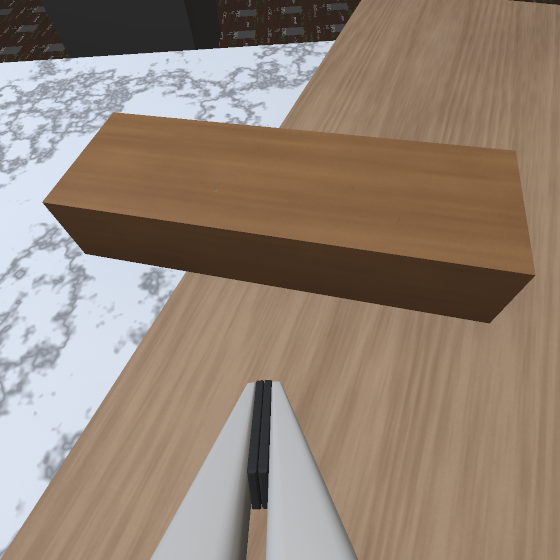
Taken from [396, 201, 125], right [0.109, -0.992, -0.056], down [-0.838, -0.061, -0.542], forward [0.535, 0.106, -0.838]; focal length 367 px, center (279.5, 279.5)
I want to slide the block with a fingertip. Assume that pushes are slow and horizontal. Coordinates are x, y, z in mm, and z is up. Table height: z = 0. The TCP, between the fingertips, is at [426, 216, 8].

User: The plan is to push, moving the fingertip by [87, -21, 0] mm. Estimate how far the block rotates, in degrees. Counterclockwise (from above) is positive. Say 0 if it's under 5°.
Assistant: 27
